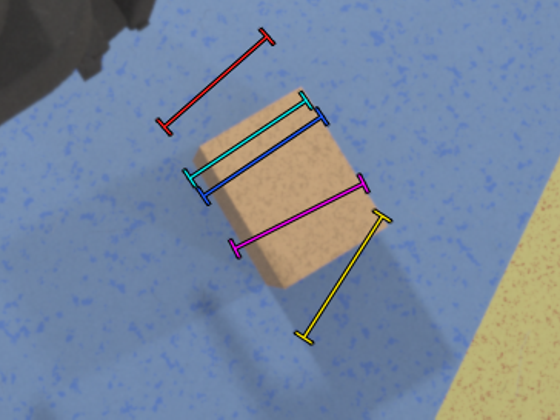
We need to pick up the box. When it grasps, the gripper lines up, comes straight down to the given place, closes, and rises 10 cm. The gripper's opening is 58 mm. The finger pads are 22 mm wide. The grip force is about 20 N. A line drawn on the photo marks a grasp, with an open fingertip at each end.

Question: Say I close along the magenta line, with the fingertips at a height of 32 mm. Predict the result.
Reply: It's held firmly, and lifts cleanly.
